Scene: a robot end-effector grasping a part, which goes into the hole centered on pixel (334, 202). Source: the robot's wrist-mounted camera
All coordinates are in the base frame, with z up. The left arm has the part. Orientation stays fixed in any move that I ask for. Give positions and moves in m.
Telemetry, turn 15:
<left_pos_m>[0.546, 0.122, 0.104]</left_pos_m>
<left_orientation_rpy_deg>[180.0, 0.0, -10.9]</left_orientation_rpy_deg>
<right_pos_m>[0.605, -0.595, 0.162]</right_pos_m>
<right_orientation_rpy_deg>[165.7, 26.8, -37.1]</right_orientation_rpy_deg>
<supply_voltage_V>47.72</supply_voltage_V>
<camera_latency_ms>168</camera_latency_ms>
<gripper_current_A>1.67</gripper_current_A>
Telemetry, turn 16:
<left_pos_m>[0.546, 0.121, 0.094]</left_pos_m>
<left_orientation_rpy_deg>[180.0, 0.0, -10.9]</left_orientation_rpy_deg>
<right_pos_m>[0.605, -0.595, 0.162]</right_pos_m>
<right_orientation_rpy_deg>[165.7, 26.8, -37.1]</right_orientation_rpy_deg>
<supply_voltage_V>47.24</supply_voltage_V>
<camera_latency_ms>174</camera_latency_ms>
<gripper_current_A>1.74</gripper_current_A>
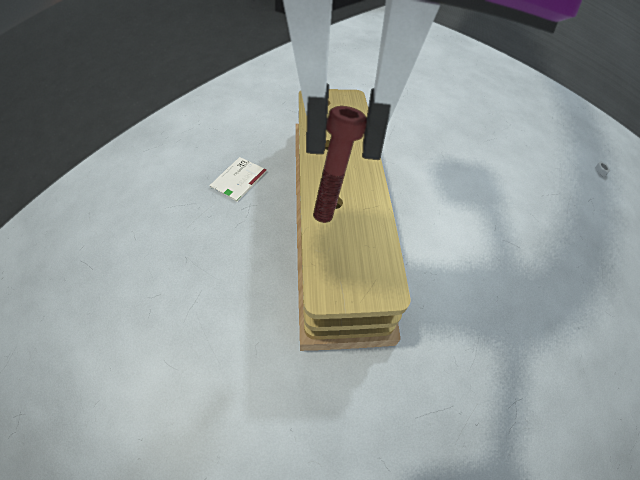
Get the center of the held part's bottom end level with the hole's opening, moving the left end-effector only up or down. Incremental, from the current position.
[0.000, 0.000, -0.023]
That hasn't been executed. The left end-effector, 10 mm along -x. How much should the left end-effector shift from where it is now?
[-0.010, 0.000, 0.000]
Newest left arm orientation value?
[180.0, 0.0, -10.9]
